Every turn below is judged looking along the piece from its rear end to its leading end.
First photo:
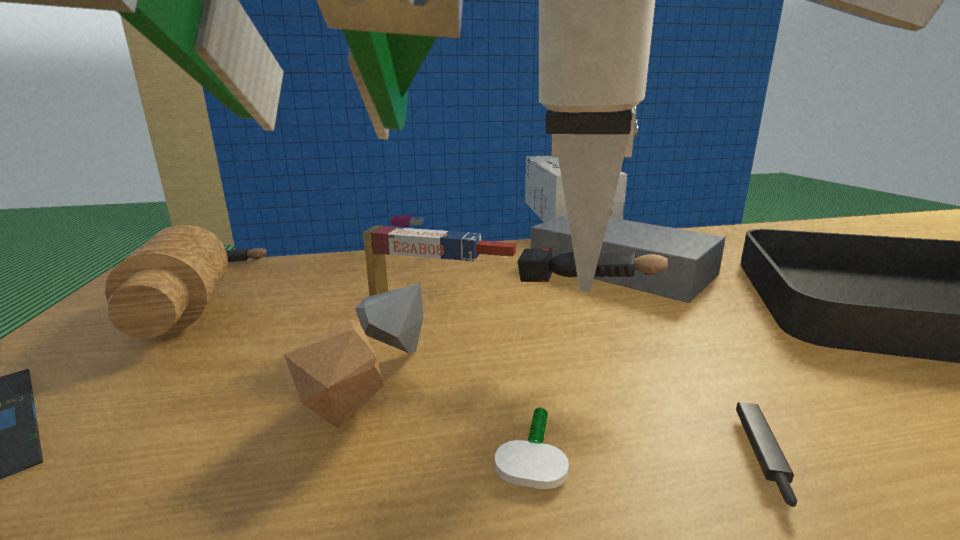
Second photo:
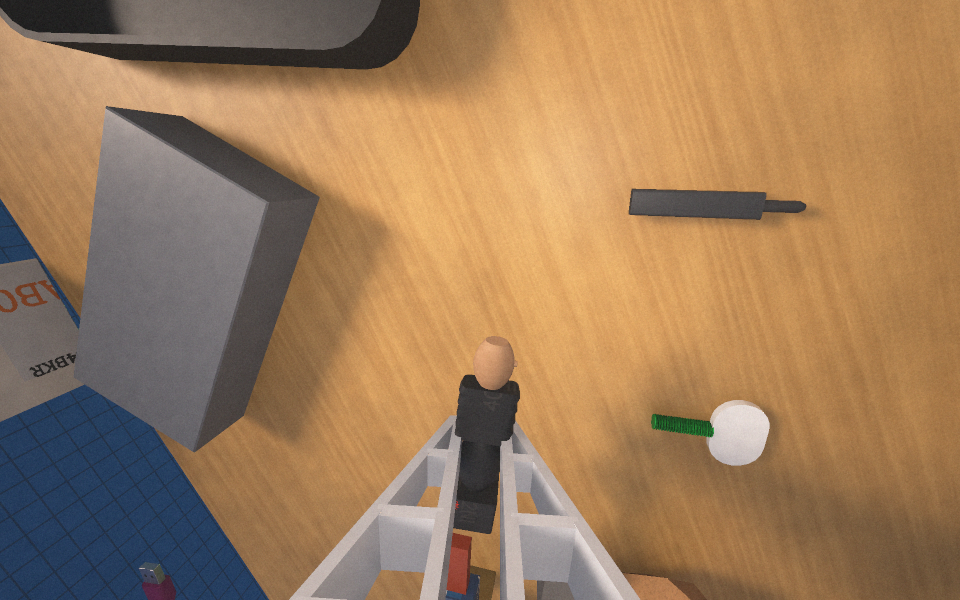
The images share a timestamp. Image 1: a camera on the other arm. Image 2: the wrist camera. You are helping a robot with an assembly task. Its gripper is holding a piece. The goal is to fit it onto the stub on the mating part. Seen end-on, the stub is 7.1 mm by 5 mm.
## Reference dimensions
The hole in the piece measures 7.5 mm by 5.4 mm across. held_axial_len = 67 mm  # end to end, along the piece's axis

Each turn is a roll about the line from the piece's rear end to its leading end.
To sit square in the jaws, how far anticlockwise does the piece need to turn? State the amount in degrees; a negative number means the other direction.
3
